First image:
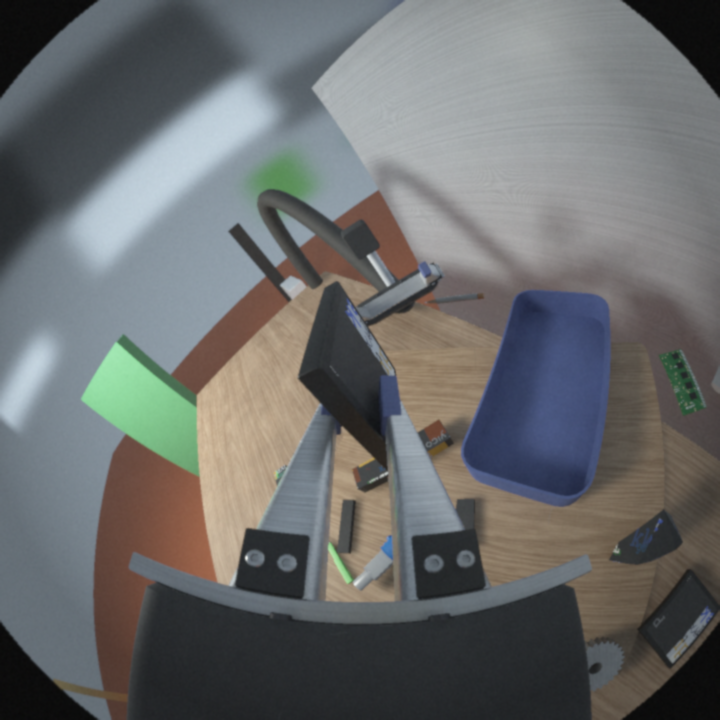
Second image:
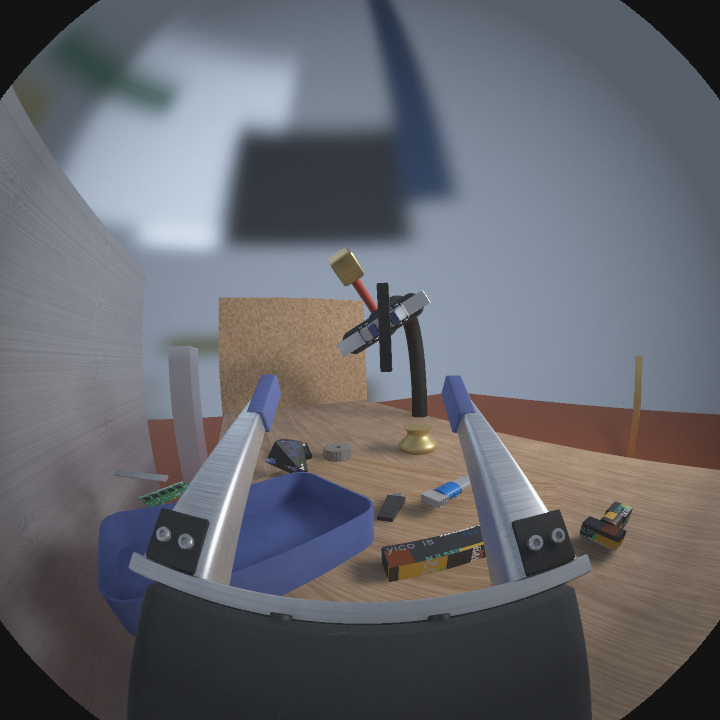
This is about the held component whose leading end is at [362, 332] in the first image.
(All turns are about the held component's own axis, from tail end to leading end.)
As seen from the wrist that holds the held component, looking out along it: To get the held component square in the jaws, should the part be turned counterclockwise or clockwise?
clockwise
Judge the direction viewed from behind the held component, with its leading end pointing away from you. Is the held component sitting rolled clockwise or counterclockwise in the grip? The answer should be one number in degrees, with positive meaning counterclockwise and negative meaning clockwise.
30
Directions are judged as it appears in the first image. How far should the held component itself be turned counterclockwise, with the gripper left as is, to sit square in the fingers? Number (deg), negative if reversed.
-30
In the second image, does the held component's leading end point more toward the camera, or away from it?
toward
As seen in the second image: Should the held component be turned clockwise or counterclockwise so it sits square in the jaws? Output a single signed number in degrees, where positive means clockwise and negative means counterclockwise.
-30
